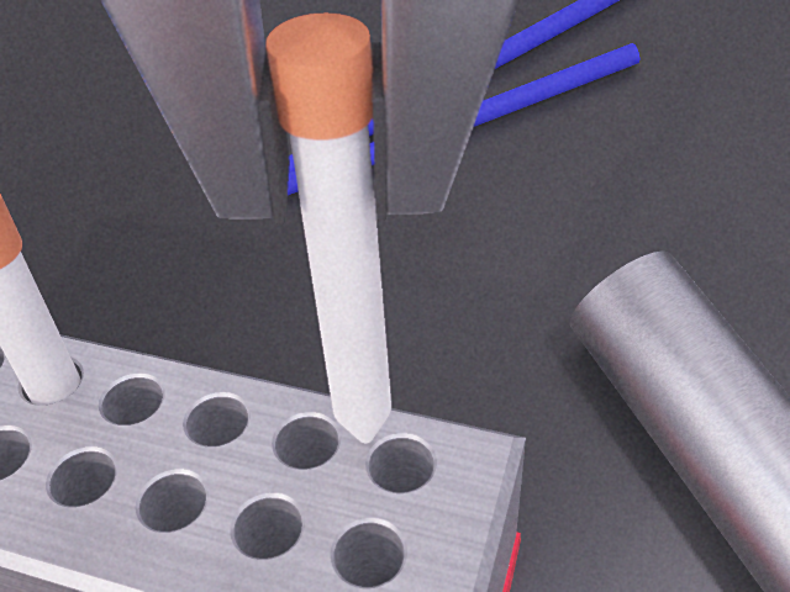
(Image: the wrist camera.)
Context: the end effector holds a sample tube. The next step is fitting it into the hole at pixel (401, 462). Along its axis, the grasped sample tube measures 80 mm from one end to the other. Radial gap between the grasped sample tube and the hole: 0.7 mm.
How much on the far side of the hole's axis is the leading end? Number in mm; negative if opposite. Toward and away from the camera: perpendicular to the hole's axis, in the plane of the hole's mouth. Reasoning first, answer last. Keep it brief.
Leading end at [366, 437], hole at [401, 462]
Gap along the axis ≈ 0.1 mm
Pushed straight in, it lands at [366, 437]
Its miss has a component of 28.2 px to the far side
Scale that way ≈ 4.65 px/mm
Offset = 28.2 / 4.65 = 6.1 mm
Answer: 6.1
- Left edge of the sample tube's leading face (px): [359, 438]
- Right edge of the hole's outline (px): [433, 459]
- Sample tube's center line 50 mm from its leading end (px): [340, 229]
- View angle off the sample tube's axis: 36°
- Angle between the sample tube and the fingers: 2°
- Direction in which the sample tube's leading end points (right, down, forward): [0.05, 0.70, 0.71]
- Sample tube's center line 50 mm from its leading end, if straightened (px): [340, 229]
